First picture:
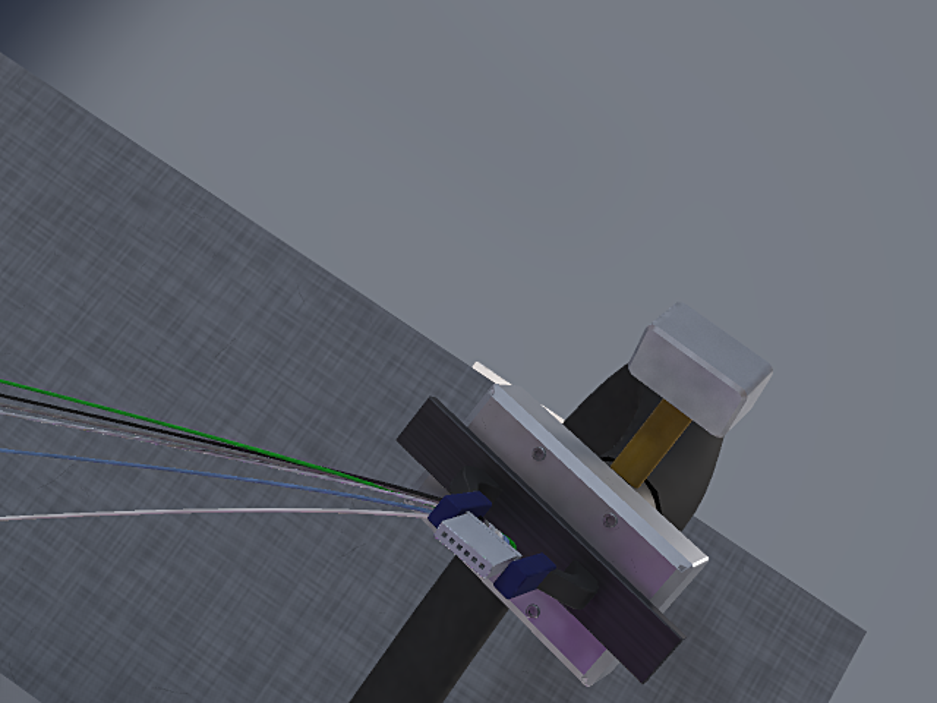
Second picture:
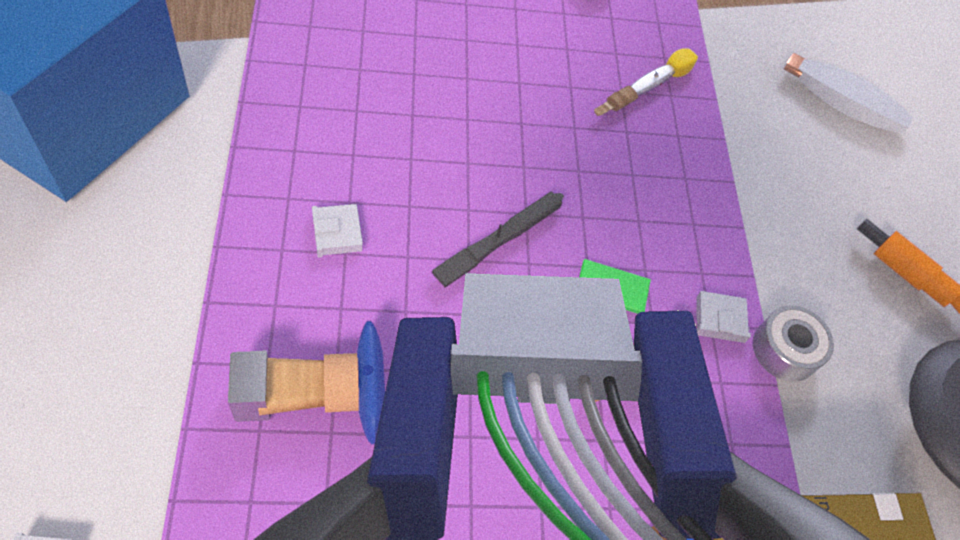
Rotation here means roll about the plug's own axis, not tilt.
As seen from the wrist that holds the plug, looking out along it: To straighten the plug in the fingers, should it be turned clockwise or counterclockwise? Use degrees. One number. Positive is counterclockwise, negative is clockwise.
5
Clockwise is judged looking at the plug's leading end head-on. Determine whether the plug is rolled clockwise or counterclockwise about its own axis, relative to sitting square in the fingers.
counterclockwise
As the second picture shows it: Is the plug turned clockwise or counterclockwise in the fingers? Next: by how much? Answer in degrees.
5° clockwise
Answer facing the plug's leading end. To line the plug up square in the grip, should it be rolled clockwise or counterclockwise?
clockwise
